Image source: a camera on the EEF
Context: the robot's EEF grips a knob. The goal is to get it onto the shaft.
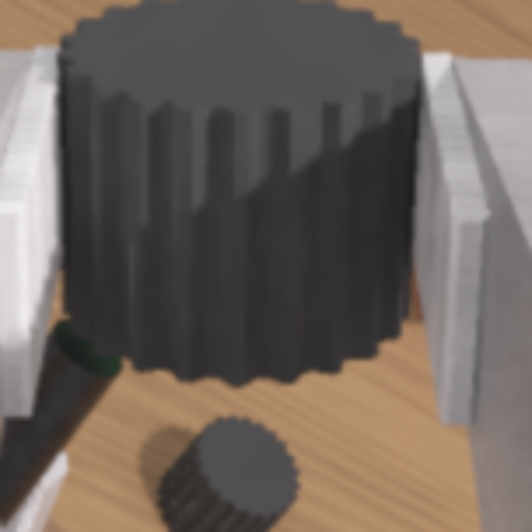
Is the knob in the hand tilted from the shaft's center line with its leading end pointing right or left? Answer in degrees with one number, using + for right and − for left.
+32
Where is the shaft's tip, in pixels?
(88, 347)
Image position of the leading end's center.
(235, 303)
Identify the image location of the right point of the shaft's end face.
(121, 372)
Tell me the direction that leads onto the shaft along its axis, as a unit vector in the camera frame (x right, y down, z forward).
[-0.54, 0.75, 0.39]
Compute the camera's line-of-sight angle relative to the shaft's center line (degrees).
61
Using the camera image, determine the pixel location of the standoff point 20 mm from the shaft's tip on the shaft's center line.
(225, 158)
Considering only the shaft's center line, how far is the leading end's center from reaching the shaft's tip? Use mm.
10.1 mm
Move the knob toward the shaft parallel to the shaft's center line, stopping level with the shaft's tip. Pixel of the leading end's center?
(166, 394)
